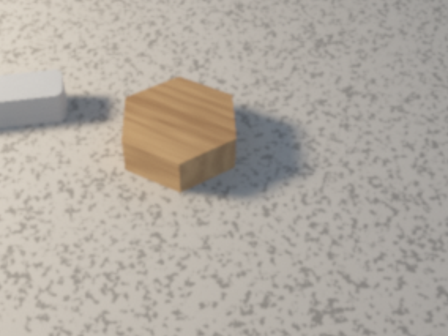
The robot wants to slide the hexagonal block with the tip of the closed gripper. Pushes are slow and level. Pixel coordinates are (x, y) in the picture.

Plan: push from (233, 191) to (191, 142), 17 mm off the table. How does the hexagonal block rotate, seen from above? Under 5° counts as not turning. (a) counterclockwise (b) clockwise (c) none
c
